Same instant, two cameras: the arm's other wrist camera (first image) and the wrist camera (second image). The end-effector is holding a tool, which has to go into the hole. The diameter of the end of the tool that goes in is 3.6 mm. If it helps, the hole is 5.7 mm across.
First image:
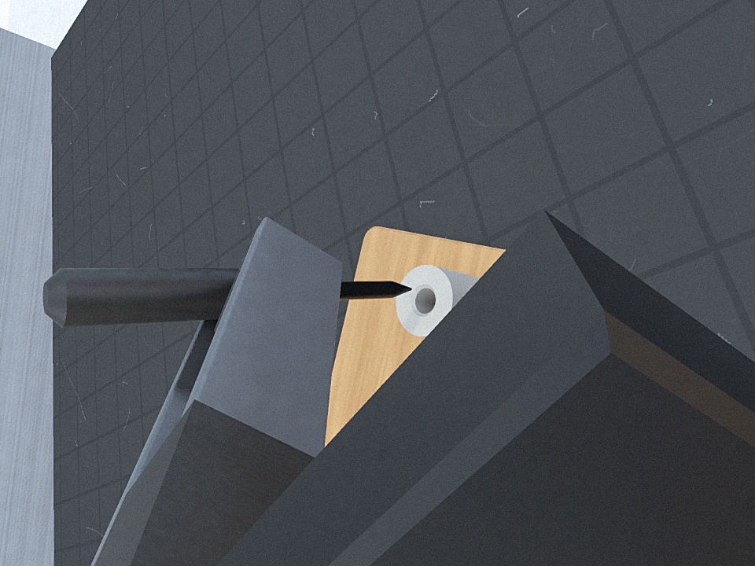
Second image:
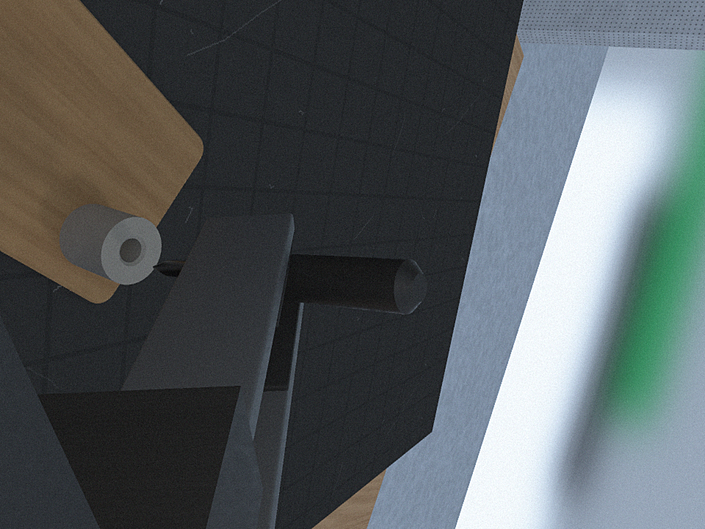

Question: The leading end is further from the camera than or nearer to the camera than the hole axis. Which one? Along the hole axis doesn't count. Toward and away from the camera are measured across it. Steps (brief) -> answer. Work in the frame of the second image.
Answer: The second image: leading end at [153, 267], hole at [132, 251]
The first image: leading end at [411, 289], hole at [423, 300]
Let g be the gap along the axis, d the offset away from the second image's camera, and s the offset downward in the second image
s ≈ 1.7 mm
In the second image it looks 5.3 mm out along the axis: 0.63 g + 0.78 d - 0.01 s = 5.3
In the first image it looks -1.9 mm across the axis (down is positive): -0.99 d - 0.14 s = -1.9
Solving: g = 6.4 mm, d = 1.7 mm
So: Further

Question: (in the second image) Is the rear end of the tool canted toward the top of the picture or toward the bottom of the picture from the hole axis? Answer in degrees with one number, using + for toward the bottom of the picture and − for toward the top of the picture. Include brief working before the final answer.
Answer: Leading end at [153, 267]
50 mm back along its center line: [328, 280]
If it were straight, that would be at [335, 335]
The difference has a component of 47.6 px toward the top of the picture
At about 5.74 px/mm, that's 47.6 / 5.74 = 8.3 mm
Its rear end leans asin(8.3 / 50) = 10° that way, so its leading end points toward the bottom of the picture
So: -10

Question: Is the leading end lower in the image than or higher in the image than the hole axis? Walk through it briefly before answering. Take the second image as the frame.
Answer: Leading end at [153, 267], hole at [132, 251]
Gap along the axis ≈ 6.4 mm
Pushed straight in, it lands at [135, 260]
Its miss has a component of 7.6 px toward the bottom of the picture
Scale that way ≈ 4.41 px/mm
Offset = 7.6 / 4.41 = 1.7 mm
So: Lower

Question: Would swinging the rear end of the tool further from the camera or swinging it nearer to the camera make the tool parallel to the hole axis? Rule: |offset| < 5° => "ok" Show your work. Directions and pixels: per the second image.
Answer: If it were straight, the tool would be seen about 41° from end-on
It's seen about 34° from end-on
Its rear end leans 41 - 34 = 7° nearer to the camera, so its leading end points further from the camera
So: Further

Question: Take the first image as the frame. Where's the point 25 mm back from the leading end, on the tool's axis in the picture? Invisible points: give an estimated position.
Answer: [308, 291]

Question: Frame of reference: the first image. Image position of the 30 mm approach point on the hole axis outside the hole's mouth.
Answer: [320, 282]

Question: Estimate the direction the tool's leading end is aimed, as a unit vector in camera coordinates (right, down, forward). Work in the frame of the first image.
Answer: [0.80, -0.02, 0.60]

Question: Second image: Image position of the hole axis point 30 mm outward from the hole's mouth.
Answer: [227, 285]

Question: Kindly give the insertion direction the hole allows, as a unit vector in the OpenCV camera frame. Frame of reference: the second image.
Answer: [-0.83, -0.24, 0.50]

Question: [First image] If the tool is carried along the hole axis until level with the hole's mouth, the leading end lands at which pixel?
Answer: [429, 292]

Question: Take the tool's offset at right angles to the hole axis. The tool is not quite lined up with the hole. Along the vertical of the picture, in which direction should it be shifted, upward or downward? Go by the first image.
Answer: Downward

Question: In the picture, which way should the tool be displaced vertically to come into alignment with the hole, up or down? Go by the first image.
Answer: Down
